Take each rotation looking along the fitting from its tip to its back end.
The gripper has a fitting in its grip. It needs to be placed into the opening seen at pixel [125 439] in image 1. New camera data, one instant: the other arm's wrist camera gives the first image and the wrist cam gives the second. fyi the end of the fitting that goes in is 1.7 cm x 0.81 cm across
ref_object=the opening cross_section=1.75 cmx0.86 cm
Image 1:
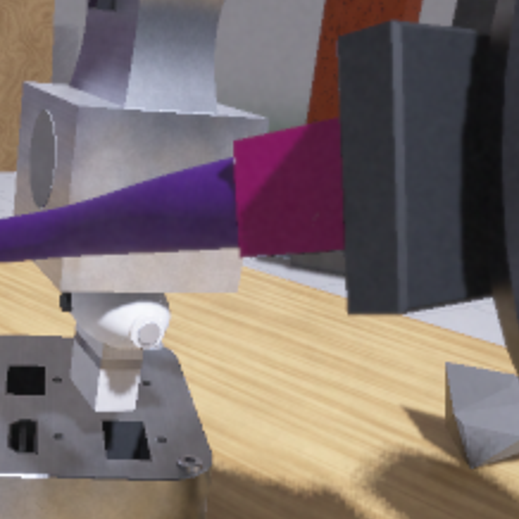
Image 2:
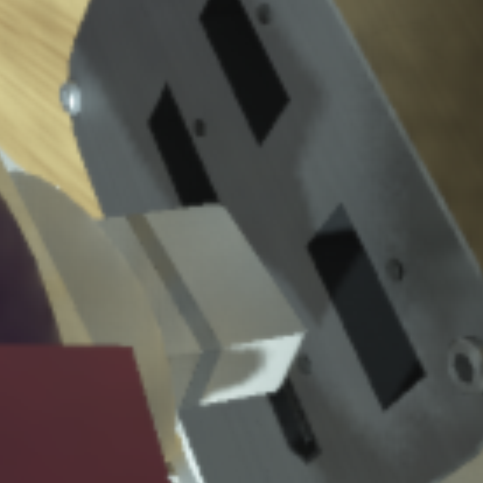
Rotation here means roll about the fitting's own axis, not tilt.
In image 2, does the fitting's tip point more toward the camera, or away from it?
away
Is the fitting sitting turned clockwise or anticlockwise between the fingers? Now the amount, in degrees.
anticlockwise, 20 degrees
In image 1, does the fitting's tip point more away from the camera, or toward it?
away
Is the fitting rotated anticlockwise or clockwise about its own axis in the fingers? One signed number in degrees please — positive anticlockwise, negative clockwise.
20
